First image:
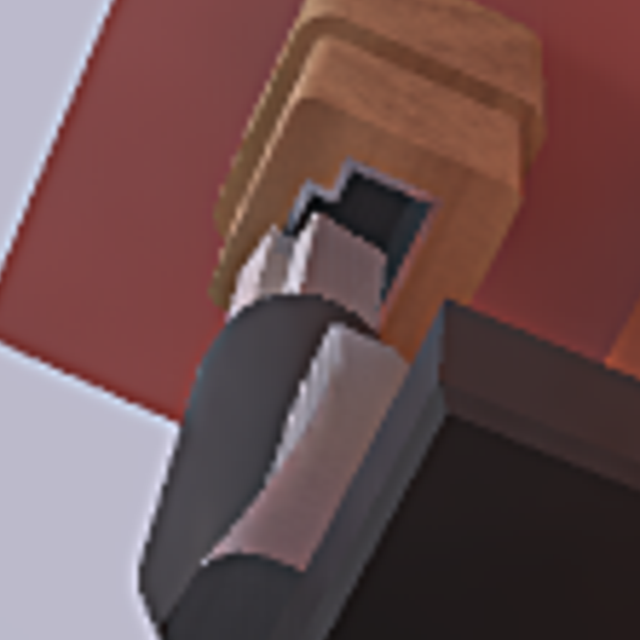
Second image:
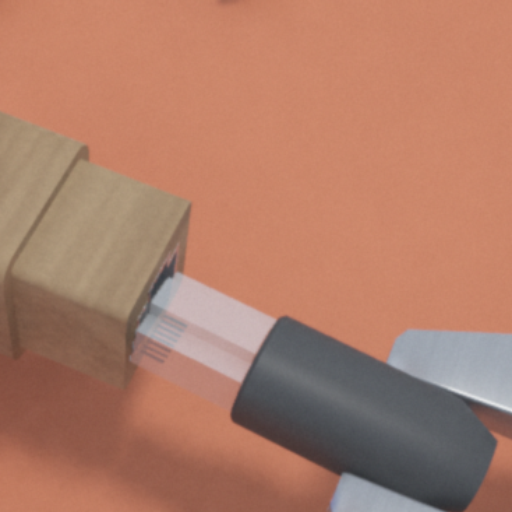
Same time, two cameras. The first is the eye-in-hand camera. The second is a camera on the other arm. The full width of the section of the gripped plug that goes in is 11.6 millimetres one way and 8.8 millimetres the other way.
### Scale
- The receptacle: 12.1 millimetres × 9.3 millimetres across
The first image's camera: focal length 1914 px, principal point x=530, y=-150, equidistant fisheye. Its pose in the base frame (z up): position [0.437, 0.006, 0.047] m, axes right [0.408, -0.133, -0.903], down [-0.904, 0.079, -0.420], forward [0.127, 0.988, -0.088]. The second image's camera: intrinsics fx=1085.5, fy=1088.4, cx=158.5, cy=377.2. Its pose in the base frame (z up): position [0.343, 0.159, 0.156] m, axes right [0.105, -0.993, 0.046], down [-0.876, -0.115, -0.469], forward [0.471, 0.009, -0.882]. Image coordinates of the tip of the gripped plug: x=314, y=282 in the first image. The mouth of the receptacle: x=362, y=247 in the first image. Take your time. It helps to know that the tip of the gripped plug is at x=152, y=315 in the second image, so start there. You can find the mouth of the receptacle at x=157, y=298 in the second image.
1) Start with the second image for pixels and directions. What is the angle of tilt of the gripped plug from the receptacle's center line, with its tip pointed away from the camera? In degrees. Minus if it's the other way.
0
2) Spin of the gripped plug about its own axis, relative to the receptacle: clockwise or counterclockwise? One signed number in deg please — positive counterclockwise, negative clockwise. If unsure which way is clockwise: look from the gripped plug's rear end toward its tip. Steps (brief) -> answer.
Across its tip, its midline runs from x=132, y=345 to x=172, y=287
Matched to the receptacle, that would run from x=131, y=349 to x=172, y=283
So it's rolled about 9° clockwise
So: -9
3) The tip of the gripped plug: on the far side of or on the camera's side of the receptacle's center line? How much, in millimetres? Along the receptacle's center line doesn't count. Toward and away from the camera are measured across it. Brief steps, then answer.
The second image: tip at x=152, y=315, receptacle at x=157, y=298
The first image: tip at x=314, y=282, receptacle at x=362, y=247
Let g be the gap along the axis, d the offset away from the second image's camera, and s the offset downward in the second image
s ≈ 2.4 mm
In the second image it looks 0.3 mm out along the axis: 0.98 g + 0.18 d = 0.3
In the first image it looks -3.2 mm across the axis (right is positive): 0.96 d + 0.29 s = -3.2
Solving: g = 1.1 mm, d = -4.1 mm
So: 4.1 mm to the camera's side
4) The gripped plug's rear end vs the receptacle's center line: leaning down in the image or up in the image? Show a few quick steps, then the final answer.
Tip at x=152, y=315
30 mm back along its center line: x=361, y=418
If it were straight, that would be at x=368, y=404
The difference has a component of 16.2 px down in the image
At about 7.92 px/mm, that's 16.2 / 7.92 = 2.0 mm
Its rear end leans asin(2.0 / 30) = 4° that way, so its tip points up in the image
So: Down
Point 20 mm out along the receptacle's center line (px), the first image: x=339, y=358
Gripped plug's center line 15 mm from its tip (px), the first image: x=294, y=377
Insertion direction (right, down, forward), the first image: [0.00, -0.20, 0.98]
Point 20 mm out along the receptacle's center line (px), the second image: x=295, y=354
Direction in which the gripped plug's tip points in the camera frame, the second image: [-0.88, -0.44, 0.16]
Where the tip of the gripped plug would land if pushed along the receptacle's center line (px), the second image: x=145, y=312
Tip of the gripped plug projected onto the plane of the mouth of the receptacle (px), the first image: x=316, y=277
